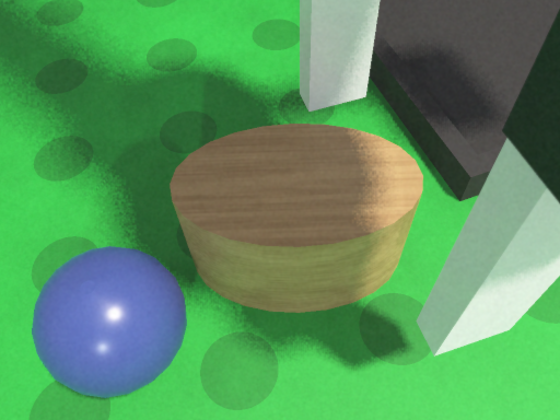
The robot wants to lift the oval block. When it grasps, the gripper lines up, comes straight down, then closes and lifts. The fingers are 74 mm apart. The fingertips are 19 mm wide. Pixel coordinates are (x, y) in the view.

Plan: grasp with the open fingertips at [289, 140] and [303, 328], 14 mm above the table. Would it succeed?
Yes.
